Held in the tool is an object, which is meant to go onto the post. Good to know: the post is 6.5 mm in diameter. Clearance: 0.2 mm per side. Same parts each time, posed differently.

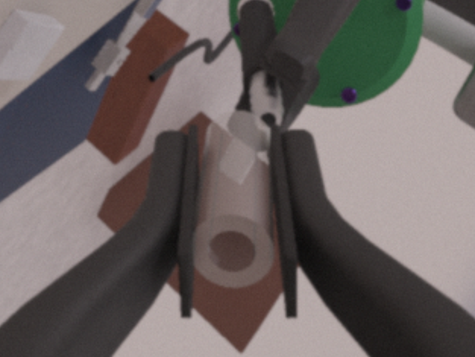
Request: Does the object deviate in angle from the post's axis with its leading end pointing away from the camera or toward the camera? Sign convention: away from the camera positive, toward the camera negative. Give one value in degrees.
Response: 1

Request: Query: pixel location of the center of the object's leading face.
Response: [238, 139]

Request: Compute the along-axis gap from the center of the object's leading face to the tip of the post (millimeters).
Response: 7.0 mm

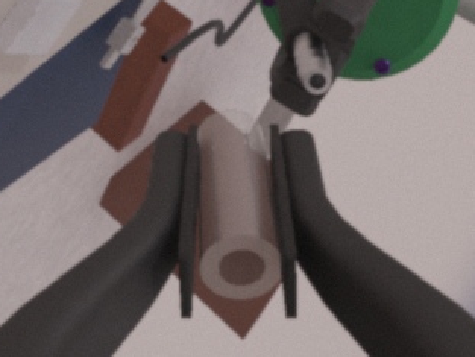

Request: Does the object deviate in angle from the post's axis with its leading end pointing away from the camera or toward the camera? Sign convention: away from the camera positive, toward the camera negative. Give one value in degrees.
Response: -6

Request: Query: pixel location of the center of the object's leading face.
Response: [229, 136]

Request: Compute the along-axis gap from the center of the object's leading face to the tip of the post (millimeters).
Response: 1.9 mm

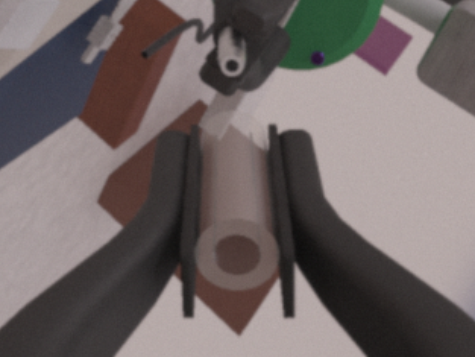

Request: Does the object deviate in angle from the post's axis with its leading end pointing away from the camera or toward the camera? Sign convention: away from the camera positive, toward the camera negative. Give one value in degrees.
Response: 0

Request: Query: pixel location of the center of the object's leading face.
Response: [234, 139]

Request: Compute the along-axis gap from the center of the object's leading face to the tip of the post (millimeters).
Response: 28.9 mm

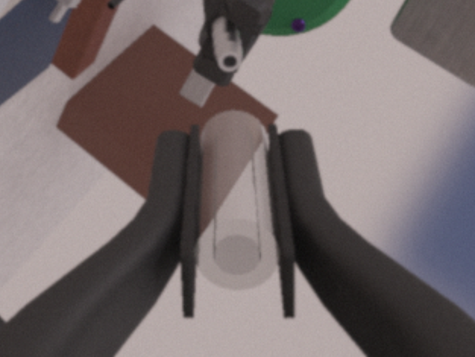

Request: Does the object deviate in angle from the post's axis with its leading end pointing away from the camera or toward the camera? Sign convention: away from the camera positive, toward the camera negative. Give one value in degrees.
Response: 7

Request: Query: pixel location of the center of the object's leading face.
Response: [234, 139]

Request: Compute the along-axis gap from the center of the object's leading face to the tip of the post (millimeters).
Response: 26.0 mm
